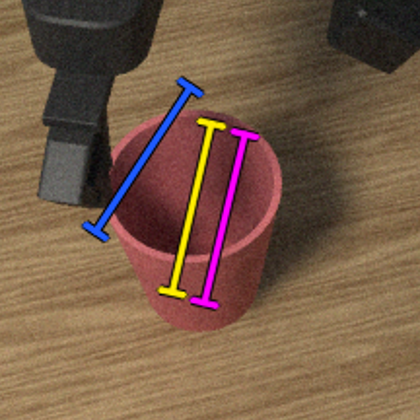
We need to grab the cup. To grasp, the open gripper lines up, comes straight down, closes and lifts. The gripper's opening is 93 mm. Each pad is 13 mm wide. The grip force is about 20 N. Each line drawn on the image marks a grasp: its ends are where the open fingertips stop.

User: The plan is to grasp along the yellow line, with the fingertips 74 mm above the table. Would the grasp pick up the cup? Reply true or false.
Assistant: true
